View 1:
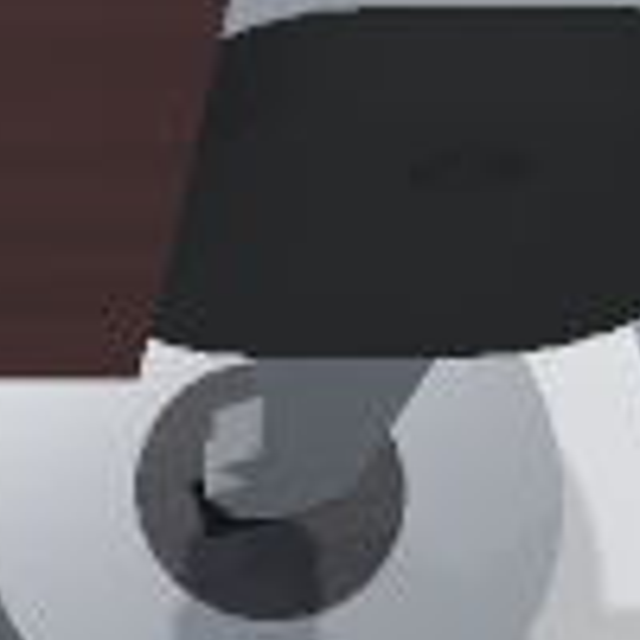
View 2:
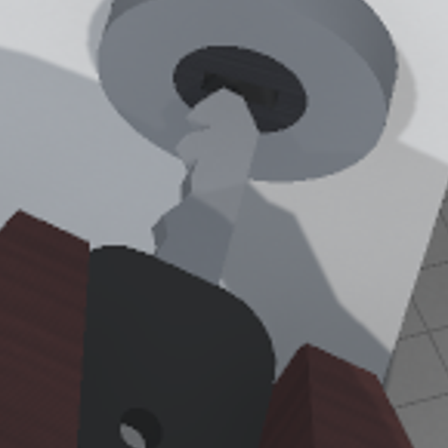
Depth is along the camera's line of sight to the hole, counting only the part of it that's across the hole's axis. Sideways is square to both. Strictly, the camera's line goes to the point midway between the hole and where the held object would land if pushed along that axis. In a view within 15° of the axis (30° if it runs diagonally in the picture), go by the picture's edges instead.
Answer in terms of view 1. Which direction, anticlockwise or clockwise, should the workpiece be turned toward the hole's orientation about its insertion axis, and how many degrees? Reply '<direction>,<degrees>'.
anticlockwise,17
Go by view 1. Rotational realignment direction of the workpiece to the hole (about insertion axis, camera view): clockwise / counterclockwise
counterclockwise
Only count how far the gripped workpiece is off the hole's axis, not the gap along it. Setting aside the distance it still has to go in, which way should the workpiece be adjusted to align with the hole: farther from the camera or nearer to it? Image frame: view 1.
Farther
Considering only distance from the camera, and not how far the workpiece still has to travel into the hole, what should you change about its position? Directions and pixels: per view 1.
Move it farther from the camera
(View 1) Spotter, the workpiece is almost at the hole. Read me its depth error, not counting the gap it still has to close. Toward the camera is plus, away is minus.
+0.8 mm
